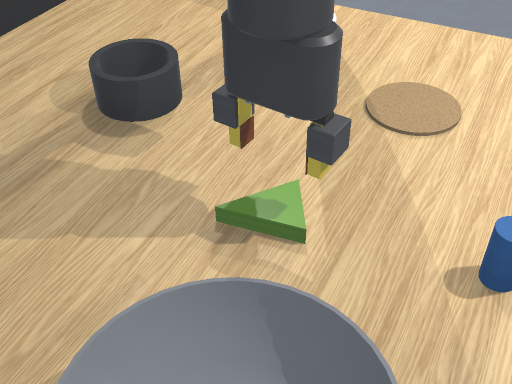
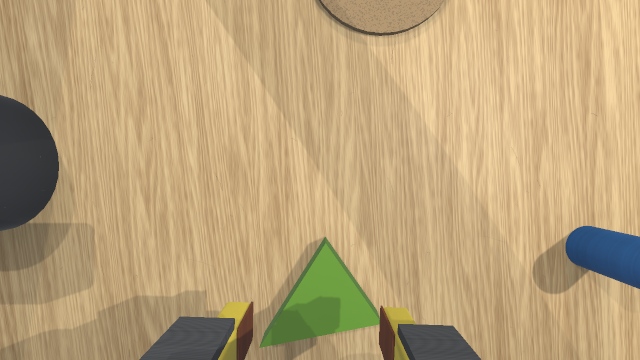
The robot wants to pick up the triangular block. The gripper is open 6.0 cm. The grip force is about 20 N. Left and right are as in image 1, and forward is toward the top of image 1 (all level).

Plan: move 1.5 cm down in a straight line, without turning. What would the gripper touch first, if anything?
Nothing
